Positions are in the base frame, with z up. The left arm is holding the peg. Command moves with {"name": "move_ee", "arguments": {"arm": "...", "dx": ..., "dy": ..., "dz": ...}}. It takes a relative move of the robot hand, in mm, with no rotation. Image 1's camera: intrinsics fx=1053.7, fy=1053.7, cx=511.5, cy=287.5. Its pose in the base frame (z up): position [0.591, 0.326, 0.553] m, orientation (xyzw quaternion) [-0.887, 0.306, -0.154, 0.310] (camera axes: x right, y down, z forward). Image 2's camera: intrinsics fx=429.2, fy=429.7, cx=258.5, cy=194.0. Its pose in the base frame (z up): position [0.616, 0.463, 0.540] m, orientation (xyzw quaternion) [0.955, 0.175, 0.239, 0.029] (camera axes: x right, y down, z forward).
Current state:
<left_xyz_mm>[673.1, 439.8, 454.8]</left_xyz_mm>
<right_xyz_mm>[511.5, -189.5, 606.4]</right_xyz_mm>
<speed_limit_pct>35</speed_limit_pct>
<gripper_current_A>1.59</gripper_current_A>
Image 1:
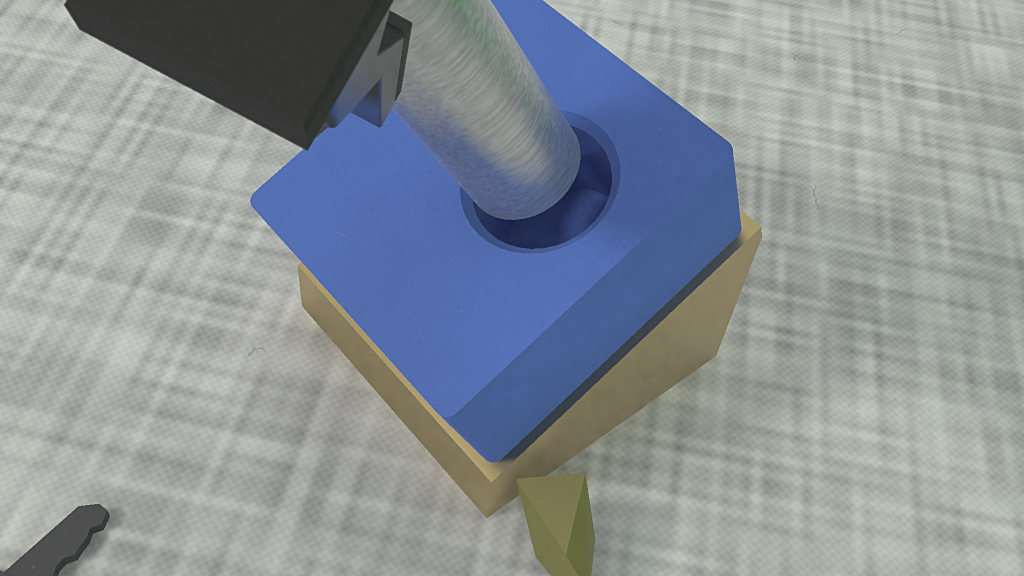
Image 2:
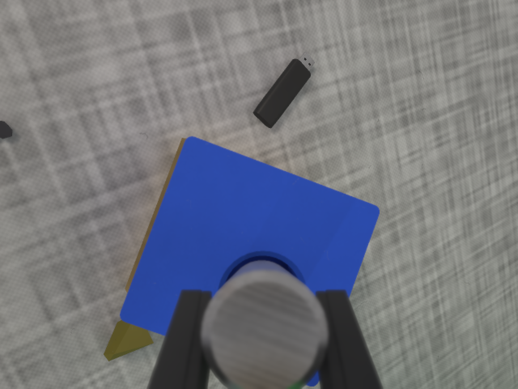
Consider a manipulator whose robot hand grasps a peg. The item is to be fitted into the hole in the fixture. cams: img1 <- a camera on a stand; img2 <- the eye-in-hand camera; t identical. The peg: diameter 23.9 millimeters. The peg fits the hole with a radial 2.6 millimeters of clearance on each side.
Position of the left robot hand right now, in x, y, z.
[673.1, 439.8, 454.8]
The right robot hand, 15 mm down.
{"name": "move_ee", "arguments": {"arm": "right", "dx": 0.0, "dy": 0.0, "dz": -15.0}}
